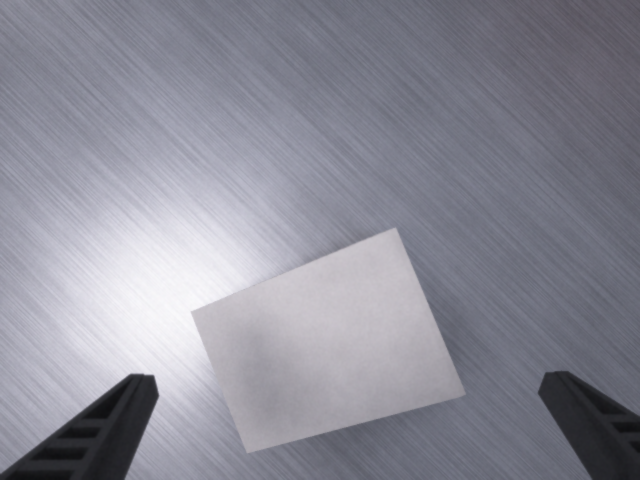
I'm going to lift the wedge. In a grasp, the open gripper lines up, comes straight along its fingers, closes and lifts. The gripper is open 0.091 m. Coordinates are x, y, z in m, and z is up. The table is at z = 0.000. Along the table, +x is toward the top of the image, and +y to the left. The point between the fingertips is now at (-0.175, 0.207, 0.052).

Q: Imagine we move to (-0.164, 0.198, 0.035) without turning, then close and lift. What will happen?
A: The fingers miss it, and close on air.
